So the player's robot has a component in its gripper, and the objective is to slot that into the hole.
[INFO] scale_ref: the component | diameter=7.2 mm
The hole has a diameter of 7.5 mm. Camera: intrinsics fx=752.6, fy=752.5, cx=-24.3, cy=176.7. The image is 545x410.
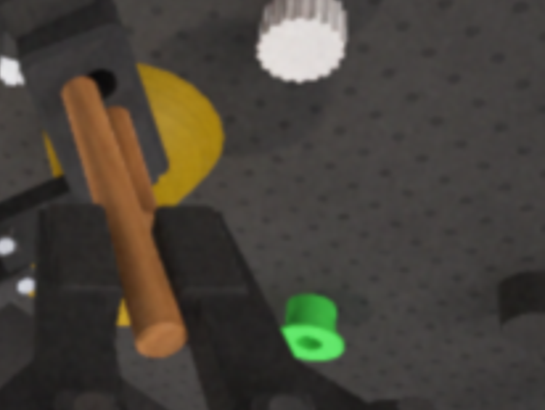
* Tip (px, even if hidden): [79, 90]
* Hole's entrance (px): [99, 84]
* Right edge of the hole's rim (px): [117, 80]
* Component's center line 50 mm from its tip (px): [133, 255]
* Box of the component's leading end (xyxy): [64, 78, 93, 102]
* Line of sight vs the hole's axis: 29°
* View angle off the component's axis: 33°
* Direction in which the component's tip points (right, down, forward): [-0.06, -0.61, 0.79]
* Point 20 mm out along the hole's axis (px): [113, 134]
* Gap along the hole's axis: 2.4 mm
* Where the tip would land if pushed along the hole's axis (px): [77, 85]
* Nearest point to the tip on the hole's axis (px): [101, 90]
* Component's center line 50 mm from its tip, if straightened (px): [112, 244]
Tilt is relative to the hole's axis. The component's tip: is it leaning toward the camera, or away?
toward
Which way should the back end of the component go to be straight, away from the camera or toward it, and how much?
Toward the camera, 4 degrees.
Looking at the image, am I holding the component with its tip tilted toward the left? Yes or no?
Yes
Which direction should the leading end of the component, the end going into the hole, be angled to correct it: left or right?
right
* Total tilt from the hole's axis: 5°
